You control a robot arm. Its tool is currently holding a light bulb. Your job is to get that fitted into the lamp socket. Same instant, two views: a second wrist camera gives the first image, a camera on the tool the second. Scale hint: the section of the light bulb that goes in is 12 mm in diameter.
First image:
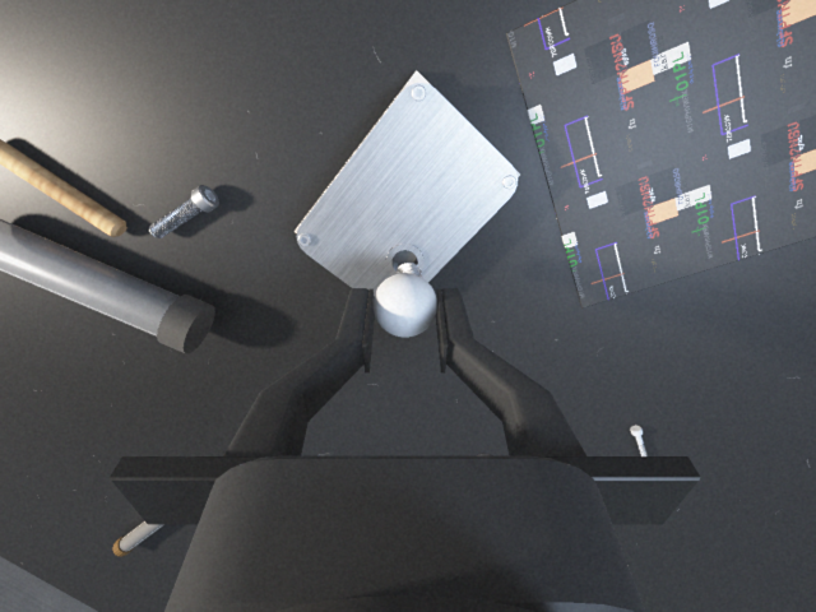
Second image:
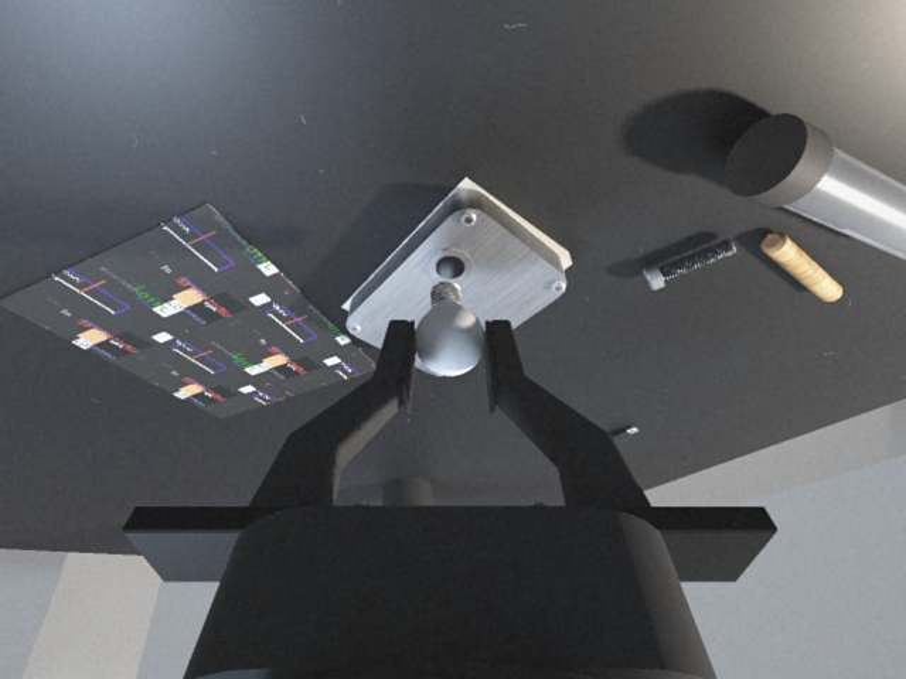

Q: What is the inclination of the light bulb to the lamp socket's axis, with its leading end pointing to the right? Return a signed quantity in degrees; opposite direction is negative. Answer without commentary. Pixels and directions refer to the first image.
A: 3.9

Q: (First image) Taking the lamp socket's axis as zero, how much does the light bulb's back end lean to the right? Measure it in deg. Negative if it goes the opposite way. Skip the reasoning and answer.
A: -3.9

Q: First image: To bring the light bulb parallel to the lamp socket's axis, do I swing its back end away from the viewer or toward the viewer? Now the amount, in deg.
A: Toward, 3.8°

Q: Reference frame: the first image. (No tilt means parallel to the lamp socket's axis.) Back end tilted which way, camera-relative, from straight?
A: Away from the camera.

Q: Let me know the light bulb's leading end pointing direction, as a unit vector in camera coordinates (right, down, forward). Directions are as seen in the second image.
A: [-0.07, -0.70, 0.71]

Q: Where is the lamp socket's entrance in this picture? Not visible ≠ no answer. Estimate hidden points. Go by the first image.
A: (404, 262)

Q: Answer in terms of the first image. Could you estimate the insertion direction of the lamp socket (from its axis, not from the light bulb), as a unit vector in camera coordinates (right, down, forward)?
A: [0.00, -0.45, 0.89]

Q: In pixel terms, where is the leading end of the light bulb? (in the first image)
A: (409, 274)

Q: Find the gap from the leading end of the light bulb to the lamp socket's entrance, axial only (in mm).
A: 14.6 mm

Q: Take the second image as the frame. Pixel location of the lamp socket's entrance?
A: (450, 267)

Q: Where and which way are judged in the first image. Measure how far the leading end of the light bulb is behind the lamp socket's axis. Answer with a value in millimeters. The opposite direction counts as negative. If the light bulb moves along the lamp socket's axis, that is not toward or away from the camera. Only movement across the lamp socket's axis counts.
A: -0.1

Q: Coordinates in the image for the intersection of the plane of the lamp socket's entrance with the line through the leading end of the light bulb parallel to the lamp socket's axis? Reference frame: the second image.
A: (445, 267)

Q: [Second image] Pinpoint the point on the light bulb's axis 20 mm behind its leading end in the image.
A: (448, 326)

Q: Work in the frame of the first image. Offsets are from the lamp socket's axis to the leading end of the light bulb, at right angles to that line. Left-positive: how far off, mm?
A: -1.9 mm

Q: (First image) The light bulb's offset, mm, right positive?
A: 1.9 mm

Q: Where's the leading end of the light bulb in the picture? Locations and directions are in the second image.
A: (445, 292)

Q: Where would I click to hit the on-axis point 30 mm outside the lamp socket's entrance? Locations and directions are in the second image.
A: (450, 320)

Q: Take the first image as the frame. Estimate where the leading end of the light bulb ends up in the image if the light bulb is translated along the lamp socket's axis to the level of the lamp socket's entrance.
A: (408, 262)
